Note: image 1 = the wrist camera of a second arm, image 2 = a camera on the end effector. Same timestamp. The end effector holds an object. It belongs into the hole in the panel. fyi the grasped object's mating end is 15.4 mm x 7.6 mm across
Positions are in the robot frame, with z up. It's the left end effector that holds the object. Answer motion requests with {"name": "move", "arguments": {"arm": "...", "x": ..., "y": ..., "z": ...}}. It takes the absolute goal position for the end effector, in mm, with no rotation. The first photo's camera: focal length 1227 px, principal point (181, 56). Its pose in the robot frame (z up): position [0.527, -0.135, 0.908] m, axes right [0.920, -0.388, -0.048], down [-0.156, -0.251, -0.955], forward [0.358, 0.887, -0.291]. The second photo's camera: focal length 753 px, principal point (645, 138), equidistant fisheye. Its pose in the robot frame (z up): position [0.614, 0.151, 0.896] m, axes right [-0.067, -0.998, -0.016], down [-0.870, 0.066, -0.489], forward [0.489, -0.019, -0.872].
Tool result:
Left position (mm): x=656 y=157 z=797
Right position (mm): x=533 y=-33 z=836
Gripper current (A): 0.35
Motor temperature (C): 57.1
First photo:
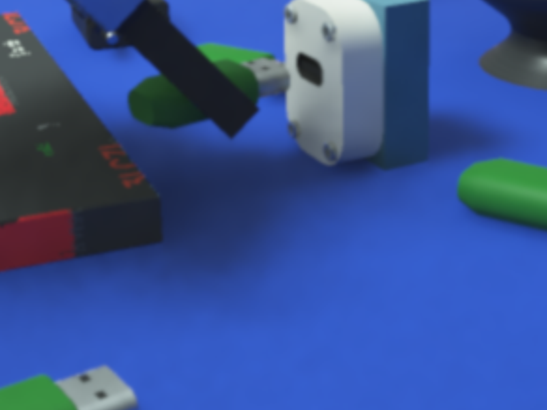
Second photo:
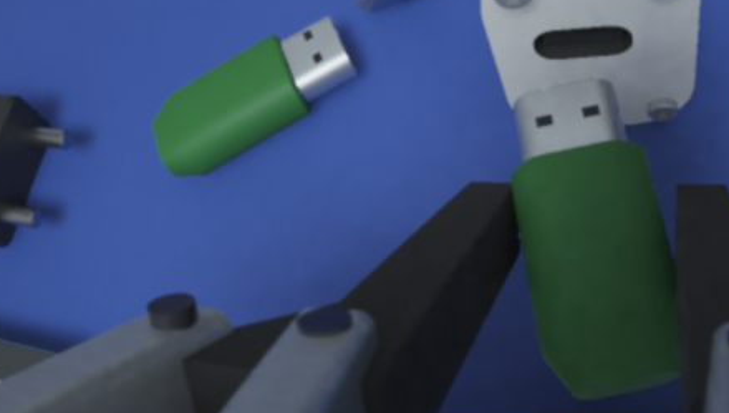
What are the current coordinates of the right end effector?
x=533 y=-33 z=836
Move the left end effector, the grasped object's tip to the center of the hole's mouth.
{"name": "move", "arguments": {"arm": "left", "x": 665, "y": 154, "z": 798}}
